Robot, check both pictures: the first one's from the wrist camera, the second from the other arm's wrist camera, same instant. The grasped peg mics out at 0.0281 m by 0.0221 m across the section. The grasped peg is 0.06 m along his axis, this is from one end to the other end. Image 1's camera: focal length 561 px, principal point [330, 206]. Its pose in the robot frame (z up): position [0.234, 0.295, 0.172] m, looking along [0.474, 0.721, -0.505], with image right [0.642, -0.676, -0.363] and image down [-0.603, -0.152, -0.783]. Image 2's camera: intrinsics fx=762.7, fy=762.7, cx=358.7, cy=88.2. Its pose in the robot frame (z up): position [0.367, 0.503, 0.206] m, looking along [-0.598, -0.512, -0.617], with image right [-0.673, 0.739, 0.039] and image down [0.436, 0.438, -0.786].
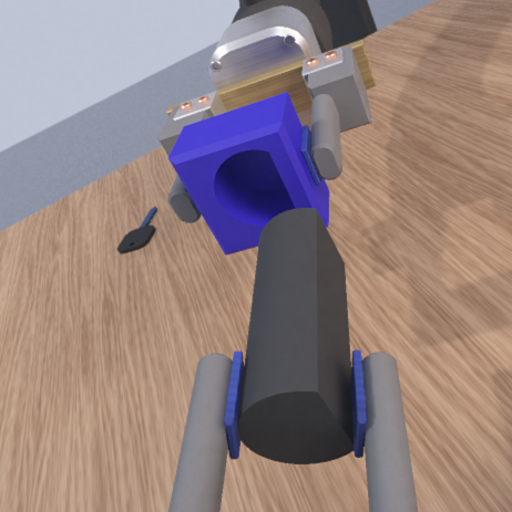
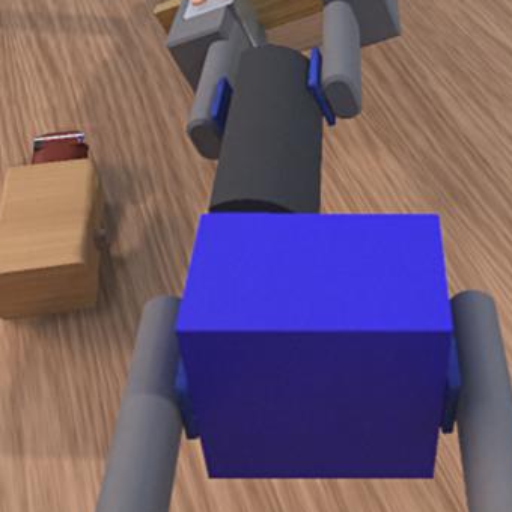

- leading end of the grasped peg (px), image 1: [306, 245]
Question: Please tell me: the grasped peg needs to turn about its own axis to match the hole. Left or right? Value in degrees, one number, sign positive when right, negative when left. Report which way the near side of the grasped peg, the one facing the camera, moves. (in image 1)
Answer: 2
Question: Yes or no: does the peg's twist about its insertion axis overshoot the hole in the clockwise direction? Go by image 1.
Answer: No
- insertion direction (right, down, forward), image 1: [0.01, -0.57, 0.82]
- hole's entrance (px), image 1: [259, 189]
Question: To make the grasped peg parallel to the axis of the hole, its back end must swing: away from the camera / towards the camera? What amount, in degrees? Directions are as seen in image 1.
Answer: 2 deg towards
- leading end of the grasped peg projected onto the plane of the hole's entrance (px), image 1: [308, 210]
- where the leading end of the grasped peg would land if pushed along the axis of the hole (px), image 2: [240, 324]
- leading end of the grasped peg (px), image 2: [251, 249]
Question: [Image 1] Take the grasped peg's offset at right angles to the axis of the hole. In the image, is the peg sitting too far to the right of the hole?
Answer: Yes
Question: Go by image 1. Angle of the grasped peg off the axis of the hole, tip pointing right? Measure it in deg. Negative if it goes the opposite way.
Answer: -2
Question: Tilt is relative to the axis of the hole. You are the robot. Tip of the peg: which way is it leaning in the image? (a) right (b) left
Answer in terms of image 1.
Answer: b
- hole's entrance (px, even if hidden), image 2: [302, 280]
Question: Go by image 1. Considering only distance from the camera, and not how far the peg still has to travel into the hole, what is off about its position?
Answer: It is too far from the camera
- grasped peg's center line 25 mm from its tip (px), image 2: [261, 172]
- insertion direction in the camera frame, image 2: [0.00, 0.60, -0.80]
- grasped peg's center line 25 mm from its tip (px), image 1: [305, 307]
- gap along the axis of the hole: 18.3 mm
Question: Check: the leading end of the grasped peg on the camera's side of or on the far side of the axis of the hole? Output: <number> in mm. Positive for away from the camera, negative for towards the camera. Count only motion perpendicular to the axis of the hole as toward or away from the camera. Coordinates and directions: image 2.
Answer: 14.3
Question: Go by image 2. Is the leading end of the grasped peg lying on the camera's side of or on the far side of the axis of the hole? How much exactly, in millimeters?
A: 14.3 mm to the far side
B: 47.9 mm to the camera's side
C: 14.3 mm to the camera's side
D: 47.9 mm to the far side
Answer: A
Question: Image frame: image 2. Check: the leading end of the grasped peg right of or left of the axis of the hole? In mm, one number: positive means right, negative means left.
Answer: -10.4
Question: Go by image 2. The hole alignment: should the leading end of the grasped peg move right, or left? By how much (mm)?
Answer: 10.4 mm right
